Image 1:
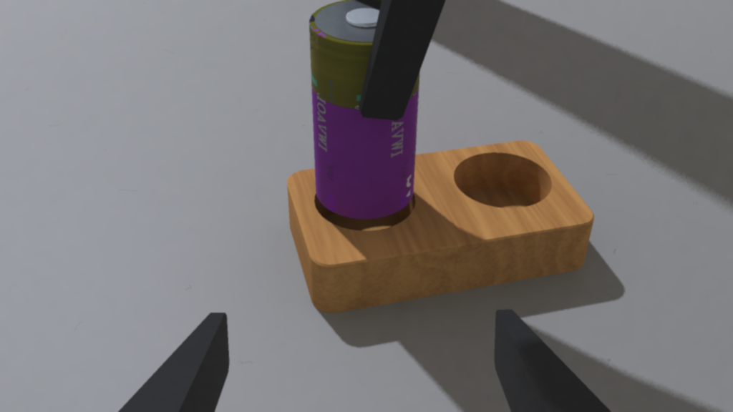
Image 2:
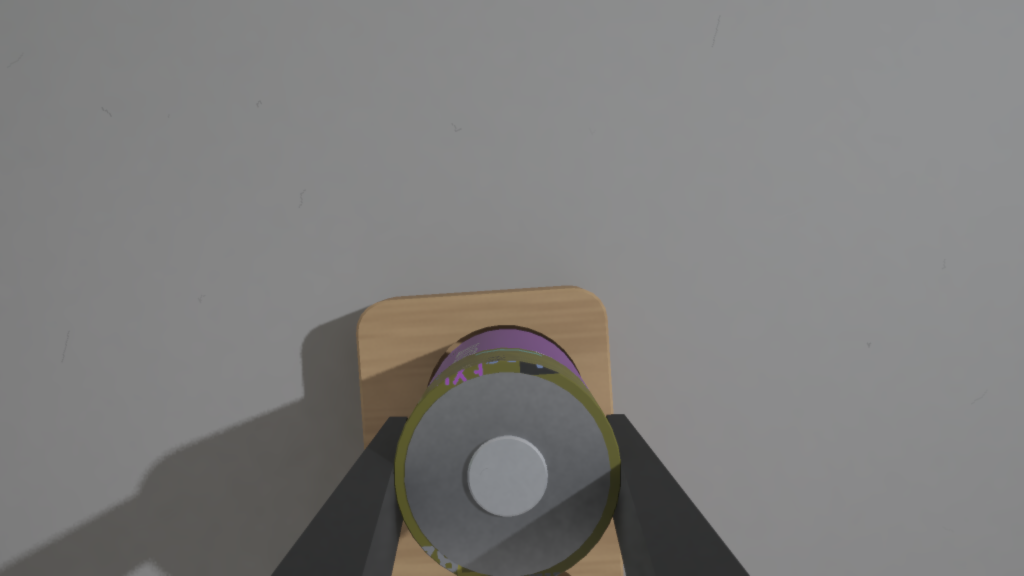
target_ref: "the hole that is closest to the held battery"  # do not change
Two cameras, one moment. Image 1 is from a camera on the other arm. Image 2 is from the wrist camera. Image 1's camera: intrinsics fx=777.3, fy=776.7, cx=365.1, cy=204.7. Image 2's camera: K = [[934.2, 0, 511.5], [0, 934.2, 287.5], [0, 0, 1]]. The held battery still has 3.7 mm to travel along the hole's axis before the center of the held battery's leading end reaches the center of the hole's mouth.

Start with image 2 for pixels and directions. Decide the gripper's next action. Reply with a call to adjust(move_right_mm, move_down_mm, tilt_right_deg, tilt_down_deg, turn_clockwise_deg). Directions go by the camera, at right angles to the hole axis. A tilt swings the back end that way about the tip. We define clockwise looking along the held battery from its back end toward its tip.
adjust(-0.3, 0.1, 0, 0, 0)
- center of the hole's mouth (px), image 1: (364, 199)
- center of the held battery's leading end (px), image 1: (364, 189)
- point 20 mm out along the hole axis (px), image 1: (365, 149)
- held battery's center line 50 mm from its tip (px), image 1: (365, 54)
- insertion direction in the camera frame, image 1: [-0.01, 0.80, 0.60]
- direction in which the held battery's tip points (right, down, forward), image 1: [-0.01, 0.80, 0.60]
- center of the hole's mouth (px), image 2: (505, 405)
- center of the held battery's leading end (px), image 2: (507, 407)
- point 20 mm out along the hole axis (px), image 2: (505, 421)
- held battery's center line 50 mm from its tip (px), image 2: (507, 458)
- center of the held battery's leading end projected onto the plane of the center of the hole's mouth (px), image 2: (507, 404)
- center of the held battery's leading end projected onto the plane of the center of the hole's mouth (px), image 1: (364, 198)
